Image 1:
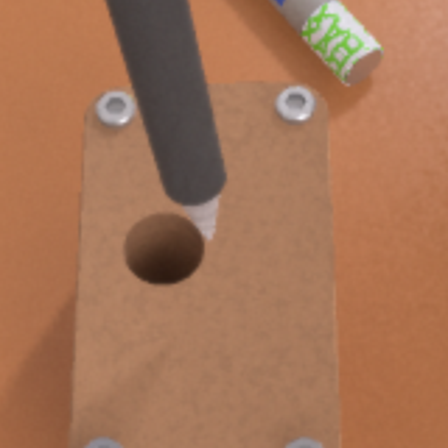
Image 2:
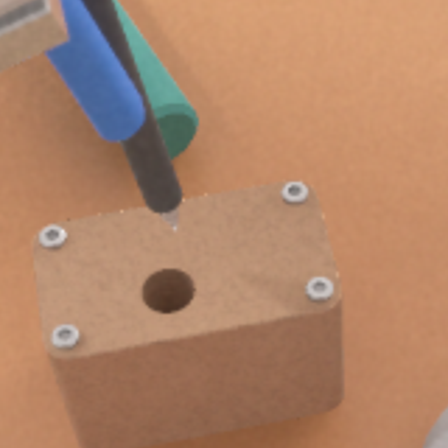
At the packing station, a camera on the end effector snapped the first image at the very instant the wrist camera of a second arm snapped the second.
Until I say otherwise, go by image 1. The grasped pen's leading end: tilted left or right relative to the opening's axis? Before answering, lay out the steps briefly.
Leading end at [209, 237]
30 mm back along its center line: [175, 108]
If it were straight, that would be at [204, 128]
The difference has a component of 26.2 px left
At about 8.25 px/mm, that's 26.2 / 8.25 = 3.2 mm
Its upper end leans asin(3.2 / 30) = 6° that way, so its leading end points right
Answer: right
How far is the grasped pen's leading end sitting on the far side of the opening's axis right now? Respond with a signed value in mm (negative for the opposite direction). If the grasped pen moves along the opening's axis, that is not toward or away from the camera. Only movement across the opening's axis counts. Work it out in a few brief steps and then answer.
Image 1: leading end at [209, 237], opening at [163, 248]
Image 2: leading end at [176, 229], opening at [168, 290]
Let g be the gap along the axis, d the offset away from image 1's camera, and s the offset to the right in image 1
s ≈ 7.1 mm
In image 1 it looks 0.7 mm out along the axis: 0.44 g + 0.9 d - 0.04 s = 0.7
In image 2 it looks 13.6 mm out along the axis: 0.58 g - 0.07 d + 0.81 s = 13.6
Solving: g = 12.9 mm, d = -5.2 mm
Answer: -5.2
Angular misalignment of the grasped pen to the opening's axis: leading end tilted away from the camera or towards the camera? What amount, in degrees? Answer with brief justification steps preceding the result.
Leading end at [209, 237]
30 mm back along its center line: [175, 108]
If it were straight, that would be at [204, 128]
The difference has a component of 23.6 px away from the camera
At about 7.09 px/mm, that's 23.6 / 7.09 = 3.3 mm
Its upper end leans asin(3.3 / 30) = 6° that way, so its leading end points towards the camera
Answer: towards, 6 degrees
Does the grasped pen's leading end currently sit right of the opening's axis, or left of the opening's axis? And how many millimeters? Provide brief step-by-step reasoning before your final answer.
Leading end at [209, 237], opening at [163, 248]
Gap along the axis ≈ 12.9 mm
Pushed straight in, it lands at [211, 274]
Its miss has a component of 45.1 px right
Scale that way ≈ 6.38 px/mm
Offset = 45.1 / 6.38 = 7.1 mm
Answer: right, 7.1 mm
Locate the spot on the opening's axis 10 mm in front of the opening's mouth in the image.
[159, 219]
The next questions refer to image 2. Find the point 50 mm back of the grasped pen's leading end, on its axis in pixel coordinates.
[129, 107]
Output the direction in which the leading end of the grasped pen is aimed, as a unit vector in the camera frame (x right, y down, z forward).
[0.13, 0.44, 0.89]
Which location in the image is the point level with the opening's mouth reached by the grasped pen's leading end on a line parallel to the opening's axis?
[182, 261]
